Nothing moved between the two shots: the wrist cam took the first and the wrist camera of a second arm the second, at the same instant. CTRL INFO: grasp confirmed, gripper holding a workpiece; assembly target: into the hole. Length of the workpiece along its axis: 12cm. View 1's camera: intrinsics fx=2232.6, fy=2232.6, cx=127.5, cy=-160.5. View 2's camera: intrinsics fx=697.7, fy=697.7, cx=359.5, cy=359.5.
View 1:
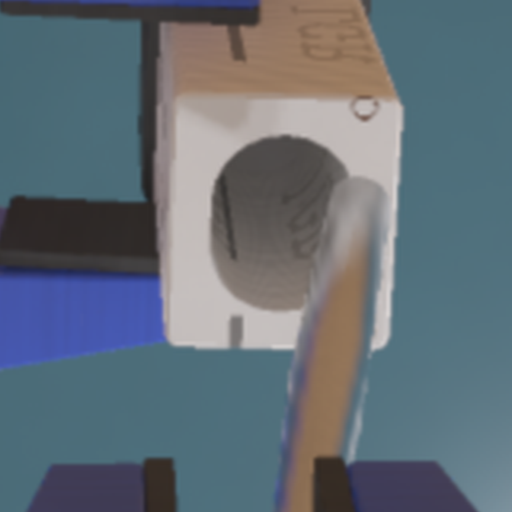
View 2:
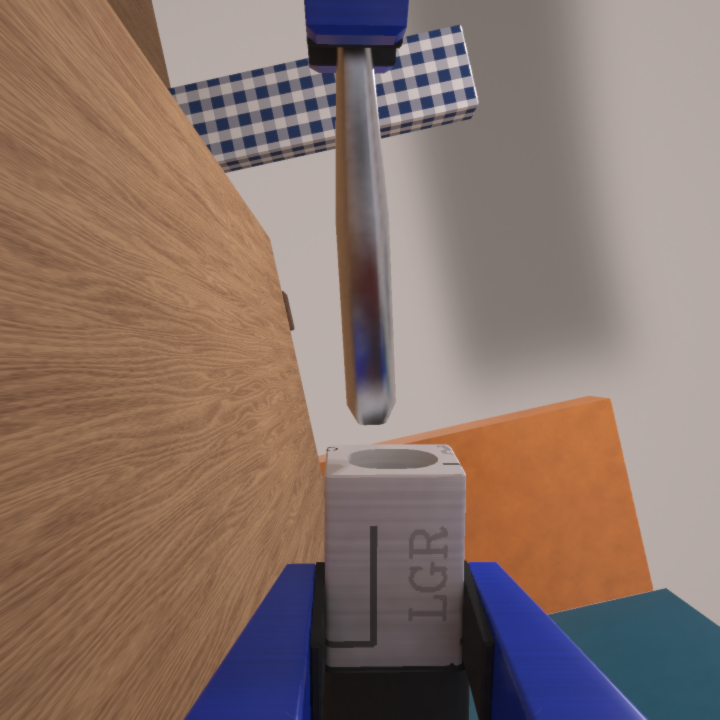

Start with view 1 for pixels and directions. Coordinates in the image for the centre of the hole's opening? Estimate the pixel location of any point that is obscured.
(282, 224)
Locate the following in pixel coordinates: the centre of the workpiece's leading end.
(359, 214)
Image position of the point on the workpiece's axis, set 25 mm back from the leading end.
(340, 318)
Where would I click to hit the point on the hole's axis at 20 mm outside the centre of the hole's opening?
(301, 318)
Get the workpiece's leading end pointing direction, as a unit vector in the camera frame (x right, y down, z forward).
[0.16, -0.17, 0.97]
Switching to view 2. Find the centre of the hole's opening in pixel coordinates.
(391, 458)
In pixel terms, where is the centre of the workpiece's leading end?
(372, 421)
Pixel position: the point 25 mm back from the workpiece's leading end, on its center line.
(366, 298)
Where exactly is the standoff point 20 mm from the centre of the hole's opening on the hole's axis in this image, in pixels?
(392, 354)
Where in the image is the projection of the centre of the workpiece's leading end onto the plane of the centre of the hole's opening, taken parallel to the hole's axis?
(372, 449)
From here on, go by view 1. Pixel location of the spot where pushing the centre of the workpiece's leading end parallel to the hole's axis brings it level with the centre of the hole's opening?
(352, 189)
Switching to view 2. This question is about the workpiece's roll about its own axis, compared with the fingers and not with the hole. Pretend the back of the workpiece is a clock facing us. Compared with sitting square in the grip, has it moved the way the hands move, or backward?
It has moved the way the hands move, 6°.
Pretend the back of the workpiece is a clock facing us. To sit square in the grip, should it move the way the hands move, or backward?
It should move backward, 6°.
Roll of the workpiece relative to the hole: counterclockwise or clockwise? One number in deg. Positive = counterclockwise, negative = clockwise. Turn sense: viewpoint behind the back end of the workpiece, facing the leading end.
-4
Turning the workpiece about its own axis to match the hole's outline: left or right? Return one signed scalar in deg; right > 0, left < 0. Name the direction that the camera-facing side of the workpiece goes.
4
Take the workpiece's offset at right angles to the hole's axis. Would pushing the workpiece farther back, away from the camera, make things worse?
Yes
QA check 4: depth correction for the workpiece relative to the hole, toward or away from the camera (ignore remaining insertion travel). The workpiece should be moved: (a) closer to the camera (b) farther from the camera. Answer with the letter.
a
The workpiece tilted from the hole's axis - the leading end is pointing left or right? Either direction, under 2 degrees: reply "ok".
right
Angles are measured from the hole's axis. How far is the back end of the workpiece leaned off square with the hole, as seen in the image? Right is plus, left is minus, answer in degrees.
-3°
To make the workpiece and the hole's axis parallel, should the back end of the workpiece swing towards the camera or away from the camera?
away
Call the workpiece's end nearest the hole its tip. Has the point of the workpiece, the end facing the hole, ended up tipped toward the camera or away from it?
Away from it
